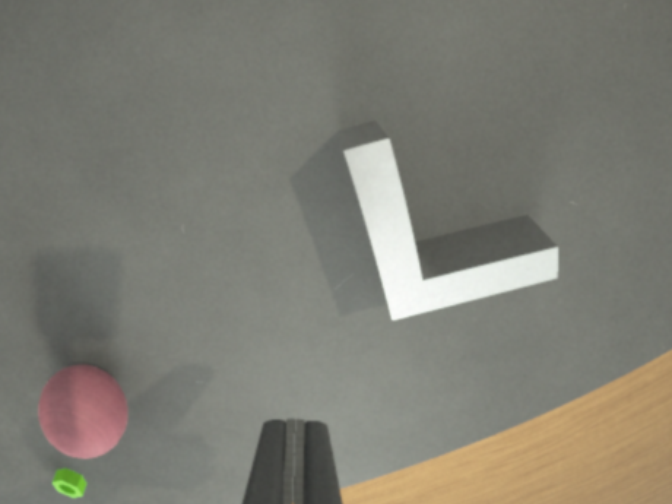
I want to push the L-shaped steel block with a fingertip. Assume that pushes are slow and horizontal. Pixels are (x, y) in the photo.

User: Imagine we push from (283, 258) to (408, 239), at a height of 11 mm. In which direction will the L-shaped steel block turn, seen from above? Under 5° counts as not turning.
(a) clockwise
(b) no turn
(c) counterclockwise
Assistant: b
